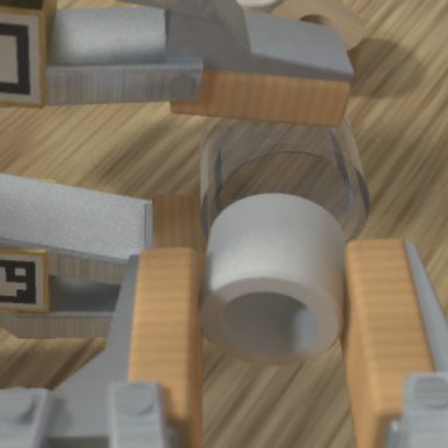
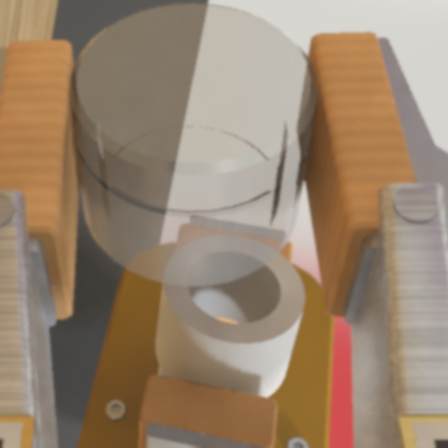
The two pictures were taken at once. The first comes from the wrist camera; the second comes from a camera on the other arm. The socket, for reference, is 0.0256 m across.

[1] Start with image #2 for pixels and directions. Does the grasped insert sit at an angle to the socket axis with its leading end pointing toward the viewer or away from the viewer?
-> away
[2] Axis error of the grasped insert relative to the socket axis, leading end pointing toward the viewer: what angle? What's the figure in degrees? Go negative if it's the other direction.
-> -8
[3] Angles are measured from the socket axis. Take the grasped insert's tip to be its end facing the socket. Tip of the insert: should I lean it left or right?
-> Left.
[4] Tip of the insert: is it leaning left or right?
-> Right.
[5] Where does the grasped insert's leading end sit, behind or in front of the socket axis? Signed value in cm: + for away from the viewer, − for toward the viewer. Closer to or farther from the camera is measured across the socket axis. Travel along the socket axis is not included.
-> -0.36
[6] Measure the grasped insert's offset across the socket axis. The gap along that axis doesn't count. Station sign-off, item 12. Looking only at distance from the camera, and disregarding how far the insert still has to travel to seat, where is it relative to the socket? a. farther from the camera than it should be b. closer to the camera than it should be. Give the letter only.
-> b
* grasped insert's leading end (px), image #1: (276, 245)
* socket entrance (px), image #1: (284, 214)
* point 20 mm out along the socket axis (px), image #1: (294, 288)
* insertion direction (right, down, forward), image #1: [0.01, -0.71, 0.70]
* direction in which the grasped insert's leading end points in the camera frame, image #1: [0.15, -0.76, 0.63]
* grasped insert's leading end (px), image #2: (233, 285)
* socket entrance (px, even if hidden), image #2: (189, 195)
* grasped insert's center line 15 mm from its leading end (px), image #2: (222, 345)
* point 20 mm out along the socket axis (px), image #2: (188, 272)
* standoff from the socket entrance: 1.74 cm
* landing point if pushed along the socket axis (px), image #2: (239, 217)
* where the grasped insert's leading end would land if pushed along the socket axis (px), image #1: (269, 181)
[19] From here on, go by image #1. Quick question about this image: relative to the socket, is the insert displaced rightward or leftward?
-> It's displaced leftward.
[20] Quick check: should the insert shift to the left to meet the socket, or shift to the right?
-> It should shift to the right.
